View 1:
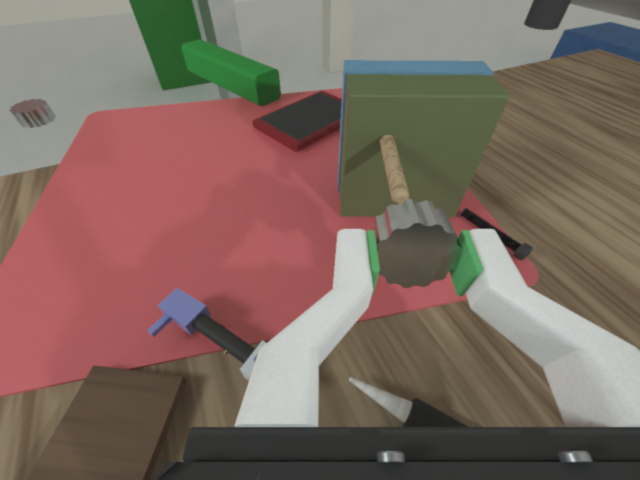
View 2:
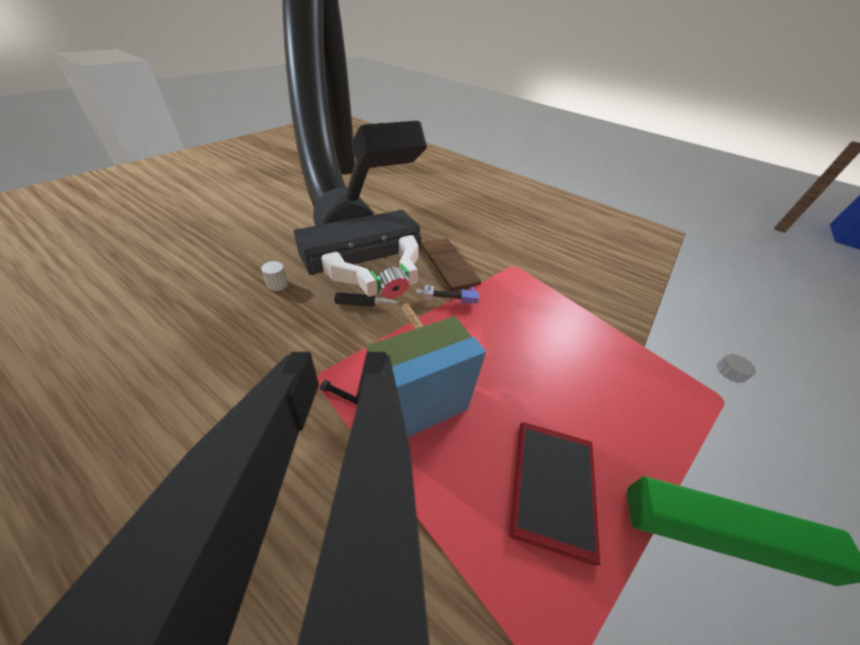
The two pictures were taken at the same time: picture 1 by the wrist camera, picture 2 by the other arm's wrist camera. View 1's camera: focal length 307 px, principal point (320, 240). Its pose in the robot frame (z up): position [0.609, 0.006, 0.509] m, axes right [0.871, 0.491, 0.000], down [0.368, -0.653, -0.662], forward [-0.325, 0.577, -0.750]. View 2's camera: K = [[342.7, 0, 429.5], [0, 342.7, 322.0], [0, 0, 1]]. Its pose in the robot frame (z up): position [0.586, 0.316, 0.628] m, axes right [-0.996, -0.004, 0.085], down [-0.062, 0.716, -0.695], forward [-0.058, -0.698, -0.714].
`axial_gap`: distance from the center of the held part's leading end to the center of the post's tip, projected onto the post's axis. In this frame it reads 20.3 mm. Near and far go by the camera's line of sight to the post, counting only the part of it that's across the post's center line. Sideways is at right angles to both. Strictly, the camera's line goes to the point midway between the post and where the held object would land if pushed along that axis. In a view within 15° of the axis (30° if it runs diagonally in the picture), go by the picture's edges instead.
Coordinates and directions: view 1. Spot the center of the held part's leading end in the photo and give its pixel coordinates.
(408, 232)
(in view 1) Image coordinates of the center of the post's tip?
(401, 199)
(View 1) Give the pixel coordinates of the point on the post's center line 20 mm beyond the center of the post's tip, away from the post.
(410, 237)
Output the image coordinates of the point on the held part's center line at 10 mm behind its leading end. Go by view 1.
(414, 251)
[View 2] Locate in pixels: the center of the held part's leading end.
(395, 288)
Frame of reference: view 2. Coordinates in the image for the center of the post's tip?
(404, 305)
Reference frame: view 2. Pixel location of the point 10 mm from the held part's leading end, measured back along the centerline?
(391, 280)
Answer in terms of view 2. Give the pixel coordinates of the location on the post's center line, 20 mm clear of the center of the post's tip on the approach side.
(394, 291)
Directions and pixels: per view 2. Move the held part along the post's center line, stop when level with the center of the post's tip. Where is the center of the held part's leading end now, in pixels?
(405, 302)
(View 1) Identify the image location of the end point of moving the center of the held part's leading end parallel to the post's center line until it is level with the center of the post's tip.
(399, 194)
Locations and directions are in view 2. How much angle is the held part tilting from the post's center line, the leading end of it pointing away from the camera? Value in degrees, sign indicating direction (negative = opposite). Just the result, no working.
8.2
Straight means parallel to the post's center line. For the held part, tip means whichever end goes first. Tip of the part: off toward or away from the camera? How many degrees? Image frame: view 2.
Away, 8.2°
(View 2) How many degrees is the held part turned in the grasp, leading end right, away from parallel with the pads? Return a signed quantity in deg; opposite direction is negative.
-3.0
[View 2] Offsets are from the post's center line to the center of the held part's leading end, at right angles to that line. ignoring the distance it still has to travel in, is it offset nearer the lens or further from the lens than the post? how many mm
nearer the lens, 1.9 mm
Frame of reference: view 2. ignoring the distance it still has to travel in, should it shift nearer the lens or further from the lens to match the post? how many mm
further from the lens, 1.9 mm
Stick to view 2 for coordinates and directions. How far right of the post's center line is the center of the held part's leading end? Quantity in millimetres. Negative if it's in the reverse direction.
2.2
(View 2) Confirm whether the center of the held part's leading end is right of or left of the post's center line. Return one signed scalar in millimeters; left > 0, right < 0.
-2.2
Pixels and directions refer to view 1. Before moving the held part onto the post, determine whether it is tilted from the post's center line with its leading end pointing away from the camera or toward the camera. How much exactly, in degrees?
10.4° away
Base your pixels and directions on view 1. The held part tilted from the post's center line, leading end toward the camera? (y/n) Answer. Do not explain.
No
